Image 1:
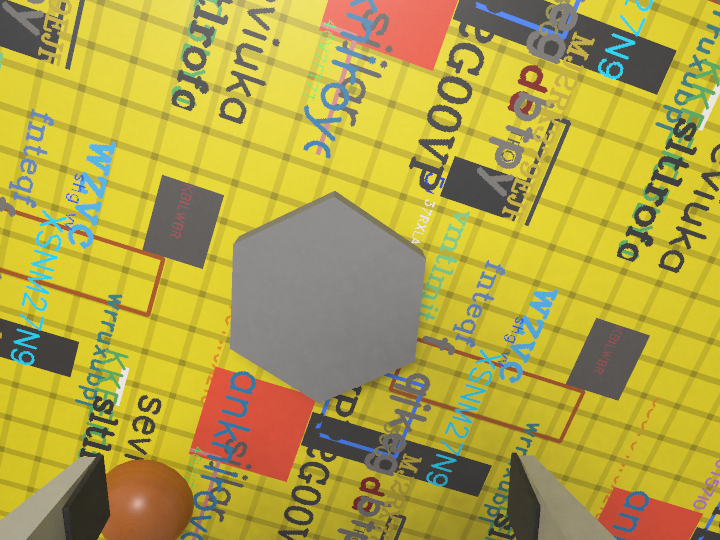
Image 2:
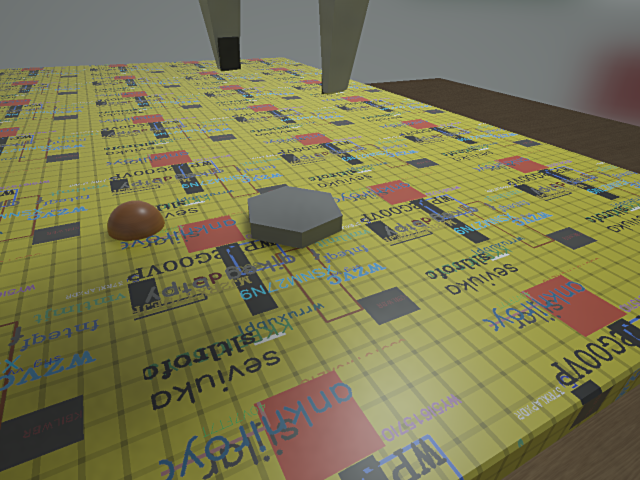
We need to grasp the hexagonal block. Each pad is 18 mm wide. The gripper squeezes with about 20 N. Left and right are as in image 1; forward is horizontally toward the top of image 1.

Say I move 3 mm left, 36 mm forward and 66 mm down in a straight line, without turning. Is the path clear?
Yes.
